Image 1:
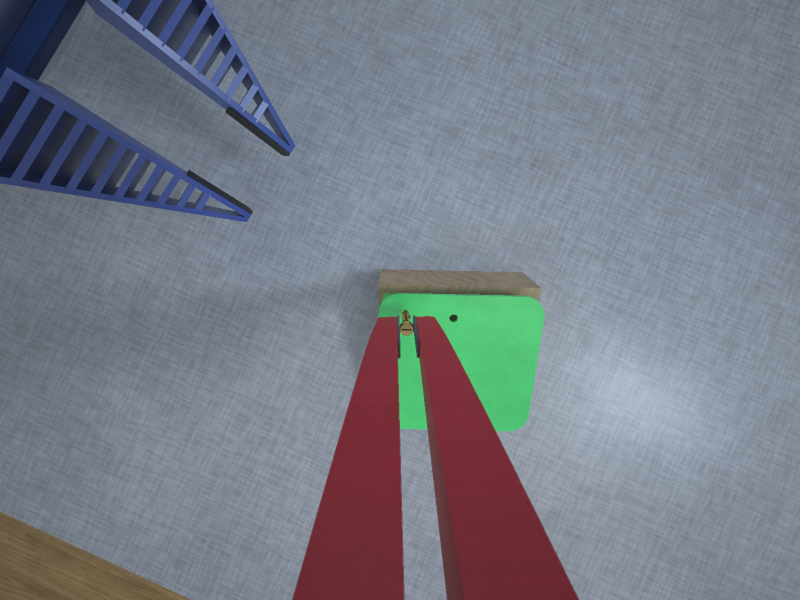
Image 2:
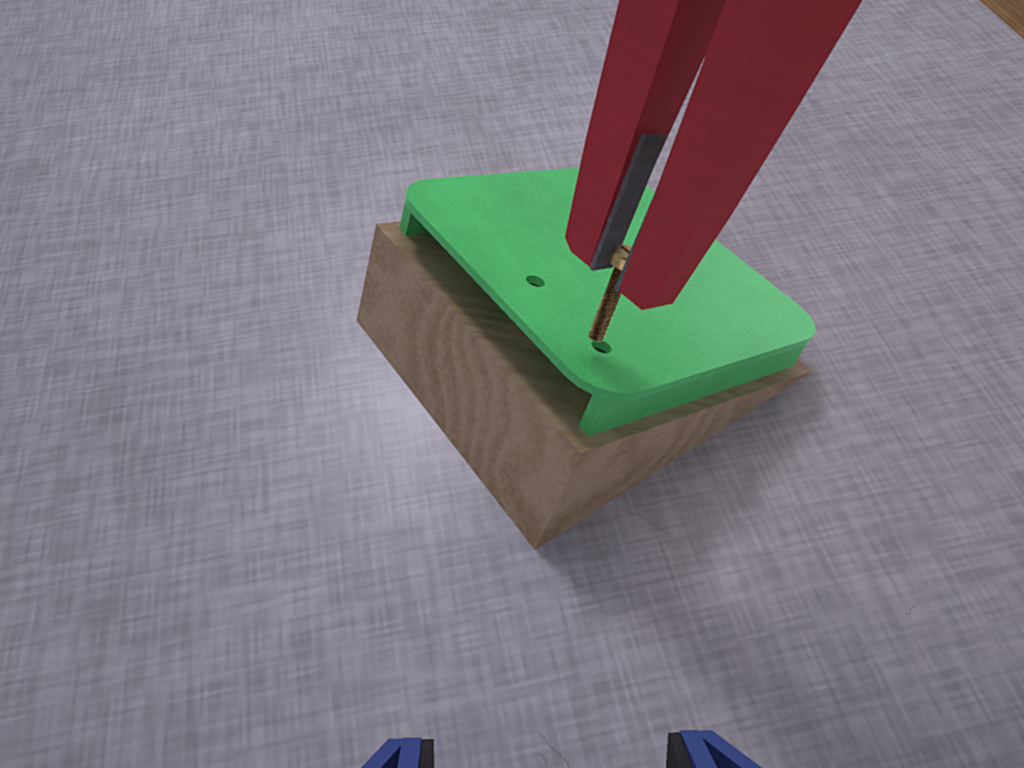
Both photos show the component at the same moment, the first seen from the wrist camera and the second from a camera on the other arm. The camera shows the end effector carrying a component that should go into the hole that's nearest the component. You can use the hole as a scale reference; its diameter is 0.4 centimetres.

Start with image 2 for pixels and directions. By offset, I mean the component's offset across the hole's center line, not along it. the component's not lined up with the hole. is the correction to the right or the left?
to the right
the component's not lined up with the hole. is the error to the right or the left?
to the left
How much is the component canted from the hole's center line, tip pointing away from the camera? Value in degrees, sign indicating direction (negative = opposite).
-1.4
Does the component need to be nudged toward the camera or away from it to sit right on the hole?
Away from it
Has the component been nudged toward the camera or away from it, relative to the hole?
Toward it
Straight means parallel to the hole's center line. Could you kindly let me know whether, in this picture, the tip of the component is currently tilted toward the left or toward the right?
The tip is tilted toward the right.
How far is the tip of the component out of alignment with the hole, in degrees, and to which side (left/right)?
1.5 degrees, right
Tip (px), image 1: (405, 312)
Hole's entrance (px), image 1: (406, 317)
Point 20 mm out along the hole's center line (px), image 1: (406, 335)
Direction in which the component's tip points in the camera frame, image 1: [-0.02, -0.33, 0.94]
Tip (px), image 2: (595, 337)
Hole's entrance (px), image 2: (601, 346)
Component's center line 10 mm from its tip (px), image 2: (613, 292)
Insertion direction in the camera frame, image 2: [-0.27, 0.74, 0.62]
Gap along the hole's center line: 3.3 mm
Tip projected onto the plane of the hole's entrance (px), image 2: (589, 351)
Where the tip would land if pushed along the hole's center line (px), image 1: (405, 310)
